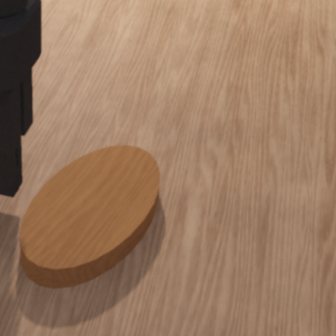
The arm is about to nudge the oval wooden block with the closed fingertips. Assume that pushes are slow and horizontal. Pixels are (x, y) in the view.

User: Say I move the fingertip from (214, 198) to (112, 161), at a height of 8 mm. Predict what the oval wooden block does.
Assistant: It slides, and turns counterclockwise by about 30° (seen from above).
